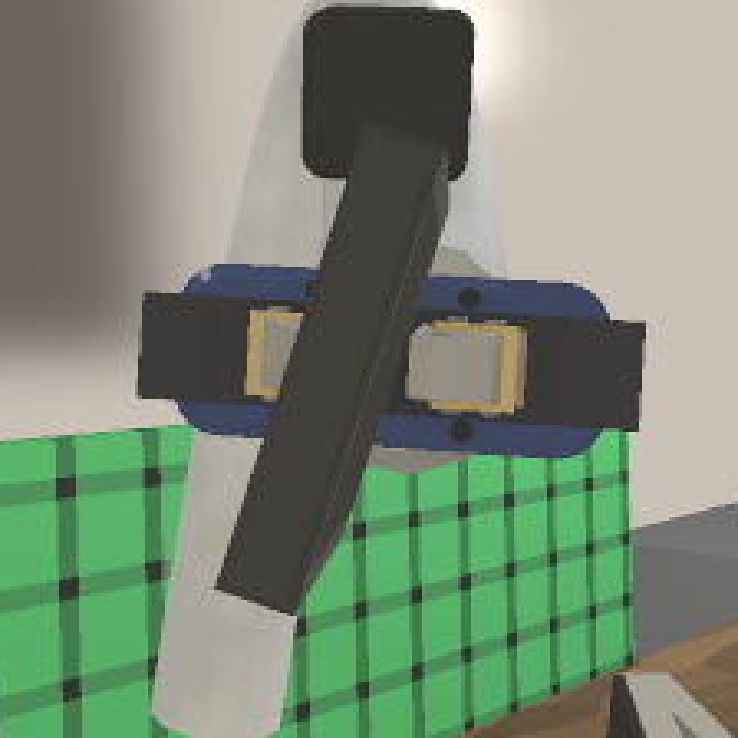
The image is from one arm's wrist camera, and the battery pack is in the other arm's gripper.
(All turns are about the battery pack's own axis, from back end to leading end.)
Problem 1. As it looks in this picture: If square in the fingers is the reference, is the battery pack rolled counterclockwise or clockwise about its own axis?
Clockwise

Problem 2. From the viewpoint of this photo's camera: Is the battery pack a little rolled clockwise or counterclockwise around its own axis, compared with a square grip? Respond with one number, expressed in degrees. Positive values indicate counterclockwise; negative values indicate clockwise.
-14
